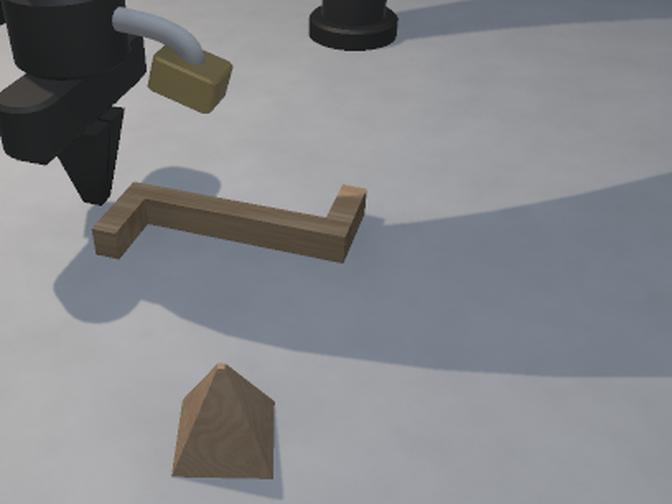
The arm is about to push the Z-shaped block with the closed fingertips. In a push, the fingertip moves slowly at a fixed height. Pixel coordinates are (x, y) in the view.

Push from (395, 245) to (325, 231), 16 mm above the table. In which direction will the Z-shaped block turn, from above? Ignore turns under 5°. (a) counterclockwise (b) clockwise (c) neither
c
